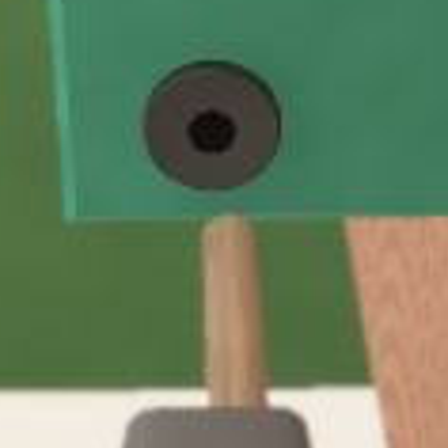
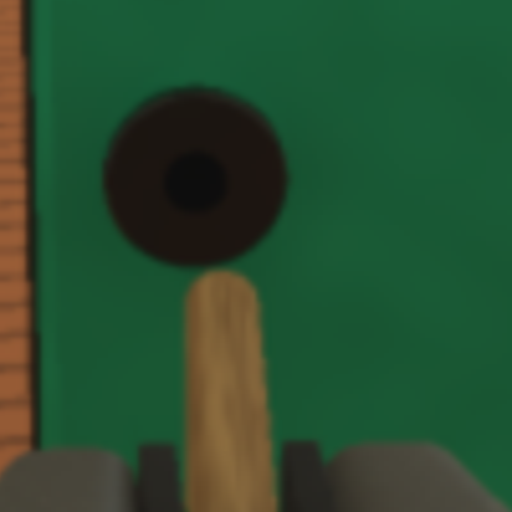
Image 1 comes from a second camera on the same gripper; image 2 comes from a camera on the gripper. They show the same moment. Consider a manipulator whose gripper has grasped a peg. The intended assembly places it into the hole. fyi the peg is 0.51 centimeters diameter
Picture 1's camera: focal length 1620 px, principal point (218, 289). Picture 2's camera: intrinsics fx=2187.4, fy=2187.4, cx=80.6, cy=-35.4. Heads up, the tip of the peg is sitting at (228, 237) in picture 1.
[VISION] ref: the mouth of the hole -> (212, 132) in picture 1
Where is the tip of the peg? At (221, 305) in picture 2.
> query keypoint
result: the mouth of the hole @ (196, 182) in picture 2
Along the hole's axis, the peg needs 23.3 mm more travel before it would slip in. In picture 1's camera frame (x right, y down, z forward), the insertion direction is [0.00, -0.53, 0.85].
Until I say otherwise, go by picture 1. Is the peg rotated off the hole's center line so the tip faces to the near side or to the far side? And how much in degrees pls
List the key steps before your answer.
If it were straight, the peg would be seen about 30° from end-on
It's seen about 33° from end-on
Its tail end leans 33 - 30 = 3° to the far side, so its tip points to the near side
Answer: 3 degrees to the near side
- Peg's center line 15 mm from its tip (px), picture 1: (234, 329)
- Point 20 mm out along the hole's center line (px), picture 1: (211, 223)
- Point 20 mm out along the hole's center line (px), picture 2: (212, 266)
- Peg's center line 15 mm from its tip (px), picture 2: (226, 393)
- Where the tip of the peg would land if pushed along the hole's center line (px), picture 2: (201, 202)
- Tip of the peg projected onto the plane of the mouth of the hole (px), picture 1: (227, 128)
